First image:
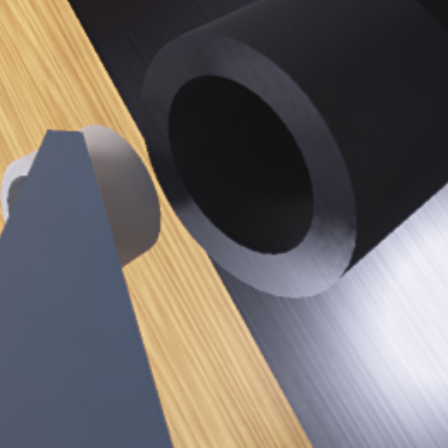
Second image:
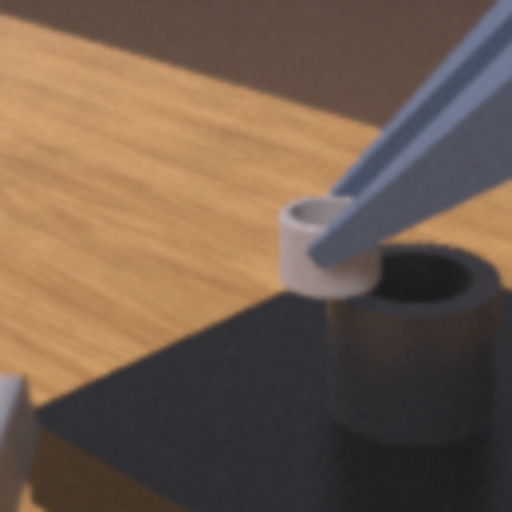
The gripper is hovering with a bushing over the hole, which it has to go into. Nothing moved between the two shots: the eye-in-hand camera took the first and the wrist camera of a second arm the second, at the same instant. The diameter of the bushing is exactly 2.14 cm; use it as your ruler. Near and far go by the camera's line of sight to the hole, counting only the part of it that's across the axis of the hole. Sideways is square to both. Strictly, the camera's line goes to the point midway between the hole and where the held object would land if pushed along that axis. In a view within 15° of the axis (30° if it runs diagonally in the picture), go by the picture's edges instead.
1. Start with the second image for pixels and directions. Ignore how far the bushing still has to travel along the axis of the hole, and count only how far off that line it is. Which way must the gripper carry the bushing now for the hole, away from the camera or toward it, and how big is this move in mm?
Away from the camera, 13.1 mm.
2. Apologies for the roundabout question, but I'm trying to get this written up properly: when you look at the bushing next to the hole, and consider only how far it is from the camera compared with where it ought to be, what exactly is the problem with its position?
It's too close to the camera
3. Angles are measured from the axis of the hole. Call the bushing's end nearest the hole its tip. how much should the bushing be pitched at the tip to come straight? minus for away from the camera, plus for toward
-2°
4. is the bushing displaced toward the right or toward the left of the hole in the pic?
toward the left
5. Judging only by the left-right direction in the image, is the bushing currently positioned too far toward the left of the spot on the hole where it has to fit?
Yes
